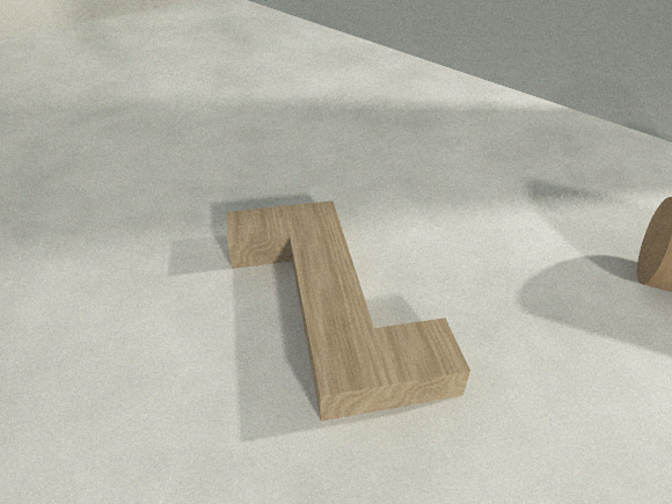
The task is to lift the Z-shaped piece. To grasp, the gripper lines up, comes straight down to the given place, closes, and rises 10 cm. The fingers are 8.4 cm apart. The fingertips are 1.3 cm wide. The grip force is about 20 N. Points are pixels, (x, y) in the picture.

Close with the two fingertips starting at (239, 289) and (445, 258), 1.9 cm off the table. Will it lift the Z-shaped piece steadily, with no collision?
No
